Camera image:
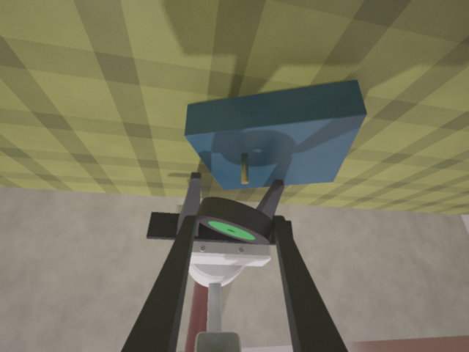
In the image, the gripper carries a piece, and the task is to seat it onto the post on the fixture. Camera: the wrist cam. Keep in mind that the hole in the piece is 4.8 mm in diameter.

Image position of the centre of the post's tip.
(245, 182)
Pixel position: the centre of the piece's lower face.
(237, 212)
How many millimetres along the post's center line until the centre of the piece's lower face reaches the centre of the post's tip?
18 mm
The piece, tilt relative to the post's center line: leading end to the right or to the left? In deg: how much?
Right, 18.6 degrees
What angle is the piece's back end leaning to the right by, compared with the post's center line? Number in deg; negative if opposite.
-18.6
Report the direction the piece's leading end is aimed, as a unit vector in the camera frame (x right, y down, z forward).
[0.32, -0.87, 0.38]
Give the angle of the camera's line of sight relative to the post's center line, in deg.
68.0 degrees
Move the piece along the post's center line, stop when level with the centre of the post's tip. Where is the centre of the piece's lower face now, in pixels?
(237, 182)
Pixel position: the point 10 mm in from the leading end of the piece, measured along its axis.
(231, 230)
